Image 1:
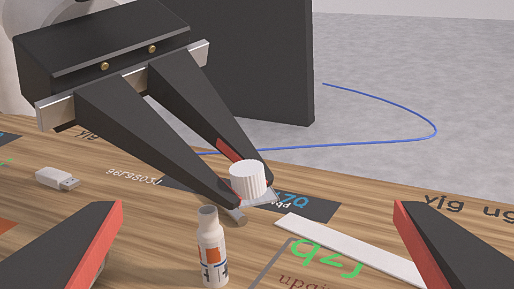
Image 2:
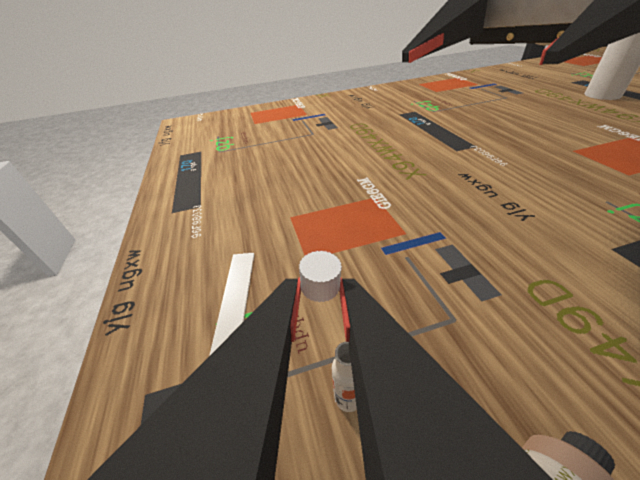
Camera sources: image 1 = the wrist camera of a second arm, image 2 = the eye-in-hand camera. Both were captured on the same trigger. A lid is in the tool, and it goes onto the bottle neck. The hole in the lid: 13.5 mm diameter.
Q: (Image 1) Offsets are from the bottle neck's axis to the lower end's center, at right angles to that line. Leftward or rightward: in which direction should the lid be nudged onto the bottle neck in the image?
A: Leftward
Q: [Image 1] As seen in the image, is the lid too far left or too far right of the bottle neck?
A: Too far right
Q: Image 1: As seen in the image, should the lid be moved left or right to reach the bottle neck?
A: Left
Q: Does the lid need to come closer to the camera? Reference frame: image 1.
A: No.
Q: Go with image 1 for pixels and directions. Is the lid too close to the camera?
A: Yes.
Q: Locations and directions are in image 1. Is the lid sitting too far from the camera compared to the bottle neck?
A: No
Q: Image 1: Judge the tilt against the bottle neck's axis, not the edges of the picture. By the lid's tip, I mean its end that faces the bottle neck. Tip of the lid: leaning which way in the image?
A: Right
